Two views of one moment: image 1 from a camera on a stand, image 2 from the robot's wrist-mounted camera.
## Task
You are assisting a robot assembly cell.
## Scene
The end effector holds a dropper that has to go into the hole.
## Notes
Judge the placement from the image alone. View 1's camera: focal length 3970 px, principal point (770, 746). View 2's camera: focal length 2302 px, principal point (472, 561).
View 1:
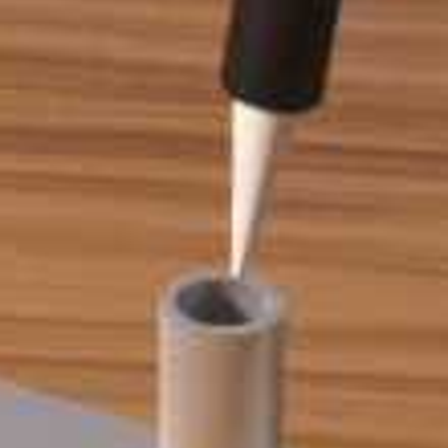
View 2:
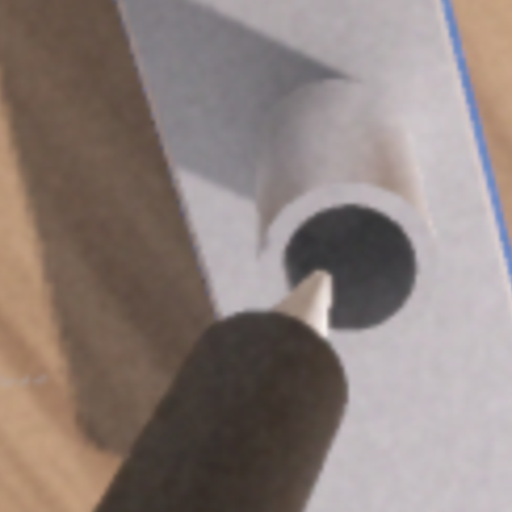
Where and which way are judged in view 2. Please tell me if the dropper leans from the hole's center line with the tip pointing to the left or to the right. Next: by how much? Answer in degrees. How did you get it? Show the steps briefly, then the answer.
Tip at (320, 279)
30 mm back along its center line: (241, 435)
If it were straight, that would be at (336, 441)
The difference has a component of 93.4 px to the left
At about 15.41 px/mm, that's 93.4 / 15.41 = 6.1 mm
Its back end leans asin(6.1 / 30) = 12° that way, so its tip points to the right
Answer: Right, 12 degrees
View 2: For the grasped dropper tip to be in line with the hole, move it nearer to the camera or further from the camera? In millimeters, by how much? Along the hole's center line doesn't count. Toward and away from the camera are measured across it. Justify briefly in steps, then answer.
View 2: tip at (320, 279), hole at (349, 268)
View 1: tip at (238, 275), hole at (223, 301)
Let g be the gap along the axis, d the offset away from view 2's camera, and s the offset to the right in view 2
s ≈ -2.3 mm
In view 2 it looks 0.5 mm out along the axis: 0.35 g + 0.94 d + 0.02 s = 0.5
In view 1 it looks 3.0 mm out along the axis: 0.86 g + 0.3 d - 0.41 s = 3.0
Solving: g = 2.5 mm, d = -0.4 mm
Answer: Further, 0.4 mm
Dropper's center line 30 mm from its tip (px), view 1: (283, 17)
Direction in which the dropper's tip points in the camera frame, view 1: [-0.22, 0.87, 0.44]
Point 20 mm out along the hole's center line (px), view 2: (362, 367)
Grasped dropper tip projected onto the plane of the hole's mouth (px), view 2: (319, 268)
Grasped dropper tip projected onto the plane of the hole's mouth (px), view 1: (238, 294)
